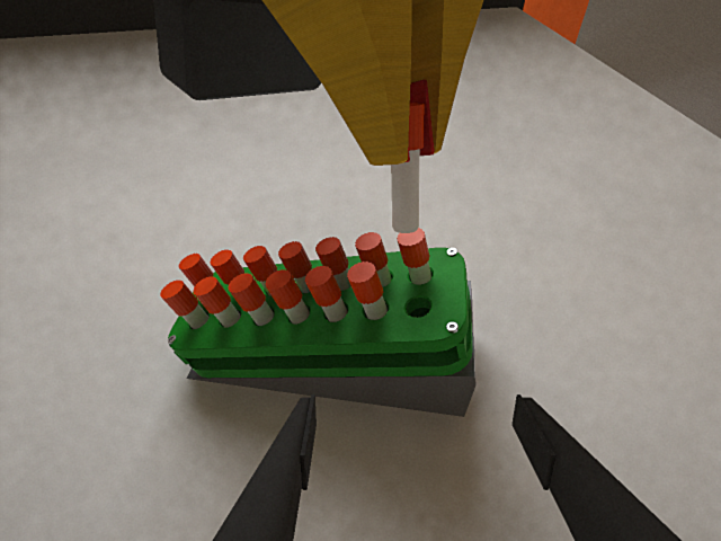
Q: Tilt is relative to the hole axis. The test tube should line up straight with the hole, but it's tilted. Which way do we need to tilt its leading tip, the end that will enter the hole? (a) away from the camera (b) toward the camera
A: a
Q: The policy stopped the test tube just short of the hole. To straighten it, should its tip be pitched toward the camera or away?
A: Its tip should be pitched away from the camera.
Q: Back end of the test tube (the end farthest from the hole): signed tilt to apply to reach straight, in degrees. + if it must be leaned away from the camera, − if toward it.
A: -17°
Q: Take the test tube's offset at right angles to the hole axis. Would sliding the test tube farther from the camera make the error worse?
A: Yes
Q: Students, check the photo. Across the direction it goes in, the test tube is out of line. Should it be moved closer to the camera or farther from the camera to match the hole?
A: Closer
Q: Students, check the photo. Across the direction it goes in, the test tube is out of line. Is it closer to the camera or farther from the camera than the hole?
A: Farther
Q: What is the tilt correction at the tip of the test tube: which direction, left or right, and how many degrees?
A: Right, 14°
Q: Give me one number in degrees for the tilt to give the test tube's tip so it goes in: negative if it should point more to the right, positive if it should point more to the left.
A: -14°
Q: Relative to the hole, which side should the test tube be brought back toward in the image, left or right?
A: Left
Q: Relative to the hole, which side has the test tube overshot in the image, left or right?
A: Right
